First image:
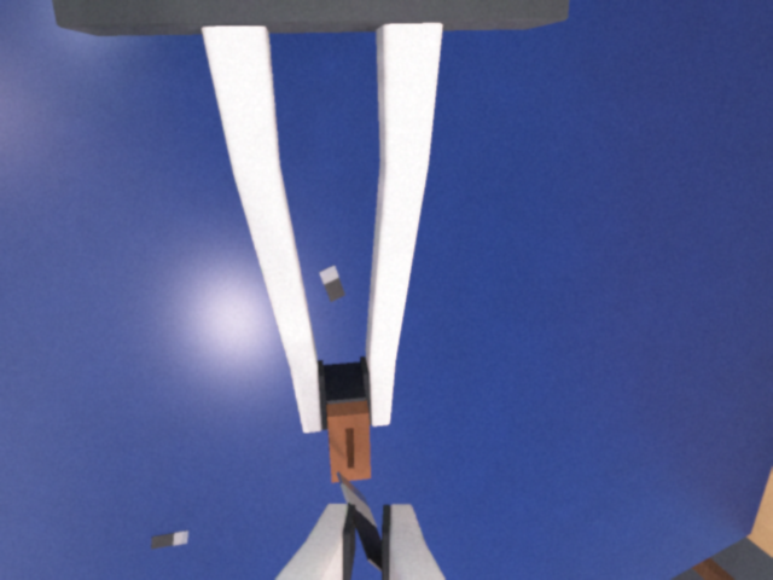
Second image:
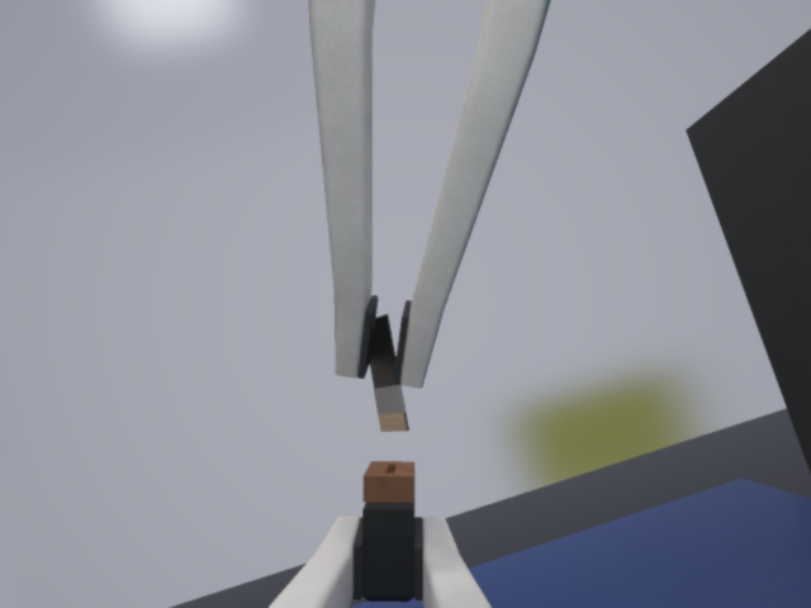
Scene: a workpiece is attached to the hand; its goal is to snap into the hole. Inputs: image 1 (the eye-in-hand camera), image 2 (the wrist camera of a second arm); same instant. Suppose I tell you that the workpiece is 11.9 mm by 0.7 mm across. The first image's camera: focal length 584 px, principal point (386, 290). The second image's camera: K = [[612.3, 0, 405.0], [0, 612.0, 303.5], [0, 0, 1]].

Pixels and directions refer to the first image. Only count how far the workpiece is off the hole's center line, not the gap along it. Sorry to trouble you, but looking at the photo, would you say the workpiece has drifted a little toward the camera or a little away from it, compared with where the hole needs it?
away
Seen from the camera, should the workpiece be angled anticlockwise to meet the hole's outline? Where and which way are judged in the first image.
No
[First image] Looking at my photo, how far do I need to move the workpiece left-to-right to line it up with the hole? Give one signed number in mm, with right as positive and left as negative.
+0.8 mm
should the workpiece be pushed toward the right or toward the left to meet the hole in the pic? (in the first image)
toward the right
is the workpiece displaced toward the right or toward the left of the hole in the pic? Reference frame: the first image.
toward the left
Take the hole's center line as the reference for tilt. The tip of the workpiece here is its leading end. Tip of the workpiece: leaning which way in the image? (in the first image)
Left
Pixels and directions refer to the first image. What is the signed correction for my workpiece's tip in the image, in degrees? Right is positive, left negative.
10°
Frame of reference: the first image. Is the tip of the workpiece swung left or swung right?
It's swung left.
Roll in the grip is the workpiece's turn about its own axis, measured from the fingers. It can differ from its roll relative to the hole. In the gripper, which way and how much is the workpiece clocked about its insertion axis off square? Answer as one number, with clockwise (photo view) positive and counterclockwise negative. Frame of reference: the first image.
-32°
